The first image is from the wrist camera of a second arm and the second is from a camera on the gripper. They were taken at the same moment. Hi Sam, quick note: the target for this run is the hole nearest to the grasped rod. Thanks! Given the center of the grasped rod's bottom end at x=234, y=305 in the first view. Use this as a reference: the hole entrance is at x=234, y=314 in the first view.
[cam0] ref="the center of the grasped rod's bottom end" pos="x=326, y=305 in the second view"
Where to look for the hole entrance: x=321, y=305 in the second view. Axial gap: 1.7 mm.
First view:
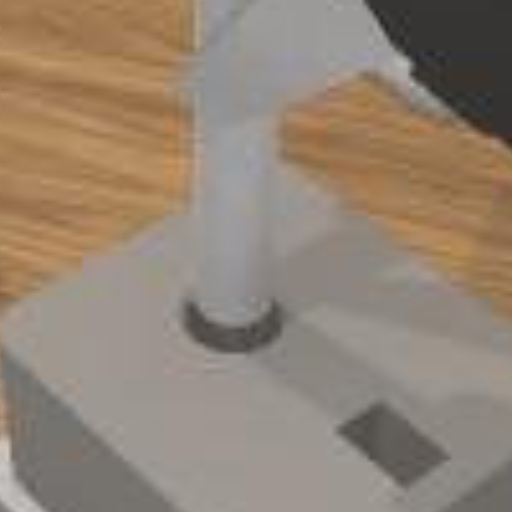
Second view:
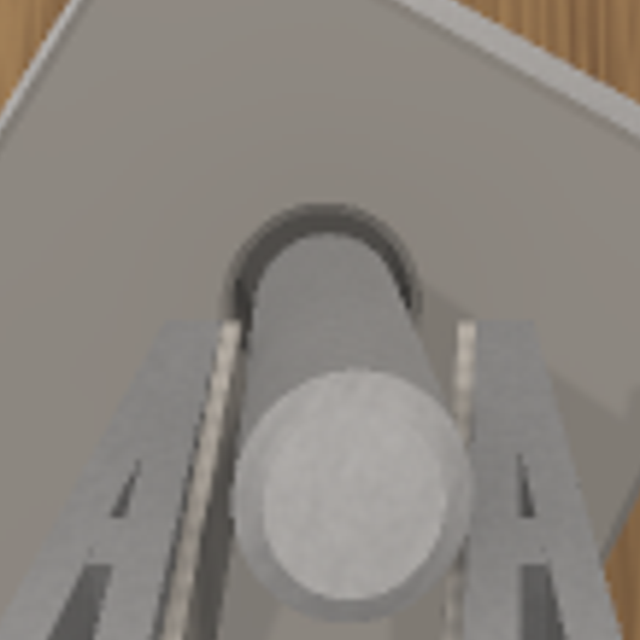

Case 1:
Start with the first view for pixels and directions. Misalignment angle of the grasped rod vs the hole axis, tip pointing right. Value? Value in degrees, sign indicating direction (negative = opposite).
0
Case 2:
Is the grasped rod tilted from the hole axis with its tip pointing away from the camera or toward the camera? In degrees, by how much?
0 degrees
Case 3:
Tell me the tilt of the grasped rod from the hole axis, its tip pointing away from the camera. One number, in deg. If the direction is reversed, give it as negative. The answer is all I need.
0
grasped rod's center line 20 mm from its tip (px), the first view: x=235, y=223
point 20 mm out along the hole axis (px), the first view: x=235, y=232
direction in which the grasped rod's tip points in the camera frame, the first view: [0.02, 0.68, 0.73]
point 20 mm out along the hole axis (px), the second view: x=325, y=336
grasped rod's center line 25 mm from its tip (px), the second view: x=332, y=347
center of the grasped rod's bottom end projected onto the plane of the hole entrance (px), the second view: x=325, y=303
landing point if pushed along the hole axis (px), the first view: x=234, y=312
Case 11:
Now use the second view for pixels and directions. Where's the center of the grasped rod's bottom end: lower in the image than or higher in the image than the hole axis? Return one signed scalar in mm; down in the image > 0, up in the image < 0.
-0.2
